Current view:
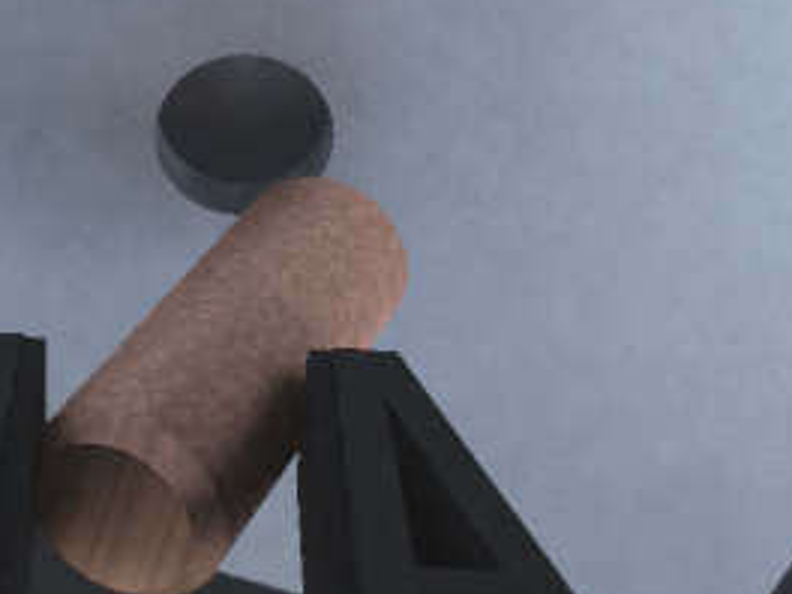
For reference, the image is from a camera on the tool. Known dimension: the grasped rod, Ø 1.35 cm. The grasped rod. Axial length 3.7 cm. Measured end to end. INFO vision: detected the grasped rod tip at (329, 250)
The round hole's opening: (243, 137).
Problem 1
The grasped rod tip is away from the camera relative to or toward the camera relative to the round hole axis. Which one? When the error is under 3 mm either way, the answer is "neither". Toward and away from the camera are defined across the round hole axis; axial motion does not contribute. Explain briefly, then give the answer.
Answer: Tip at (329, 250), round hole at (243, 137)
Gap along the axis ≈ 8.2 mm
Pushed straight in, it lands at (324, 199)
Its miss has a component of 66.9 px away from the camera
Scale that way ≈ 11.14 px/mm
Offset = 66.9 / 11.14 = 6.0 mm
Answer: away
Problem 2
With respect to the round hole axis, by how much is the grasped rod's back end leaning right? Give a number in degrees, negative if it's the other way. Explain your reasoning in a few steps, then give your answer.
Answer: Tip at (329, 250)
30 mm back along its center line: (163, 455)
If it were straight, that would be at (353, 494)
The difference has a component of 187.8 px left
At about 16.1 px/mm, that's 187.8 / 16.1 = 11.7 mm
Its back end leans asin(11.7 / 30) = 23° that way, so its tip points right
Answer: -23
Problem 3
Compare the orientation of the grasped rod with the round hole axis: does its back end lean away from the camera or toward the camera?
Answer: toward
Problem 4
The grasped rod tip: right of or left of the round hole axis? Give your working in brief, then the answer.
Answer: Tip at (329, 250), round hole at (243, 137)
Gap along the axis ≈ 8.2 mm
Pushed straight in, it lands at (324, 199)
Its miss has a component of 76.3 px right
Scale that way ≈ 12.58 px/mm
Offset = 76.3 / 12.58 = 6.1 mm
Answer: right
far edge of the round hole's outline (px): (249, 215)
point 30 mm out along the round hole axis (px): (247, 345)
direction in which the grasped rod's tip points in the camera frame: [0.43, -0.44, 0.79]
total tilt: 23°
